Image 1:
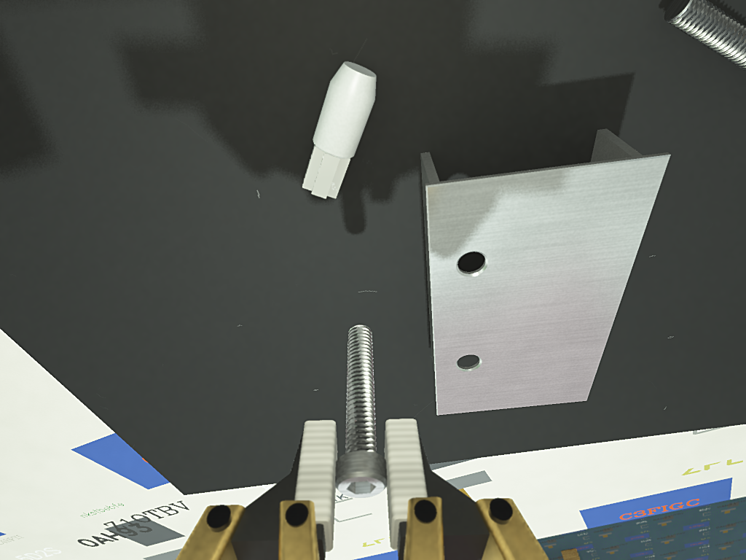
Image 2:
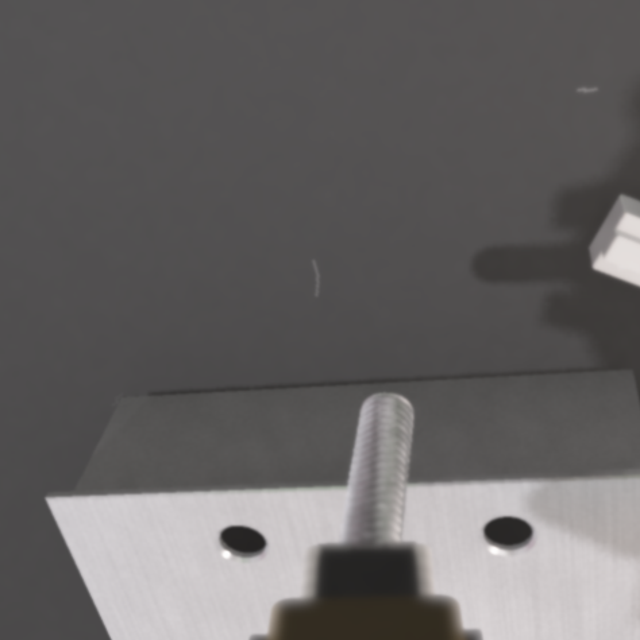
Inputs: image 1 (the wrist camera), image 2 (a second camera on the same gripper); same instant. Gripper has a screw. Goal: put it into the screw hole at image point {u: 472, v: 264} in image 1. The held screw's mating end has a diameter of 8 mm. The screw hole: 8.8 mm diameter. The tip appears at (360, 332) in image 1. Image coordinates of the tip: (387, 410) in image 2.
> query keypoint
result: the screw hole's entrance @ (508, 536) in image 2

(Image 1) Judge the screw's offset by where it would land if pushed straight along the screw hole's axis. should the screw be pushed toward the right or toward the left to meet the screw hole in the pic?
toward the right
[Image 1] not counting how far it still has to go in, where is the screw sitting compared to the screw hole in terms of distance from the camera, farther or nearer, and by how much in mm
farther, 13.1 mm
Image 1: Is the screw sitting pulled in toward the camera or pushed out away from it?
Pushed out away from the camera, 13.1 mm.
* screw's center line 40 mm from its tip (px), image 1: (360, 448)
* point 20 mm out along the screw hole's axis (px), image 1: (487, 307)
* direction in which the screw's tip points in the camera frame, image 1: [-0.03, -0.63, 0.78]
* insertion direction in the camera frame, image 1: [-0.03, -0.63, 0.78]
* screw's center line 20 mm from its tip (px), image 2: (374, 511)
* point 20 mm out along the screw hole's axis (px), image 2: (510, 633)
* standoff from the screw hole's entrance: 9.3 mm
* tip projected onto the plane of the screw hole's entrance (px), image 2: (392, 371)
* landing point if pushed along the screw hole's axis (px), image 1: (359, 312)
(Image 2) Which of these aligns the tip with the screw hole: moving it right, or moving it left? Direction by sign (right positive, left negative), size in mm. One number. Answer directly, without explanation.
20.2
